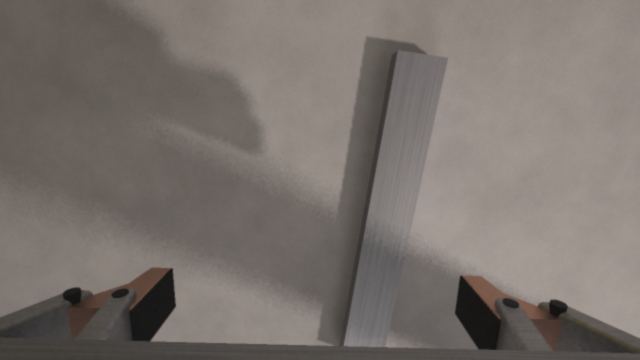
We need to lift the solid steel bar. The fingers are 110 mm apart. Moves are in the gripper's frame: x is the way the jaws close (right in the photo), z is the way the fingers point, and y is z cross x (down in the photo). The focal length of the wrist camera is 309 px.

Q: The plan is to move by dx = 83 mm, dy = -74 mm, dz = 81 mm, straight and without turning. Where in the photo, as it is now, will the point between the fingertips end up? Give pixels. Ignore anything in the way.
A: (460, 104)

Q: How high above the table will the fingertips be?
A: 7 mm

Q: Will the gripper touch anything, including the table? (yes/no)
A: no

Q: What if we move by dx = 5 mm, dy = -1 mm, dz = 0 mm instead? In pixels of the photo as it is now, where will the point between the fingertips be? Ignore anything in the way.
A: (328, 289)

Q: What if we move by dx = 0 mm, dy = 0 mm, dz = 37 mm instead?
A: (317, 249)

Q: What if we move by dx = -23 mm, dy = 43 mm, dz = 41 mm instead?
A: (273, 317)

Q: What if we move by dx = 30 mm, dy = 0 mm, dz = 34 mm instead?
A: (376, 253)
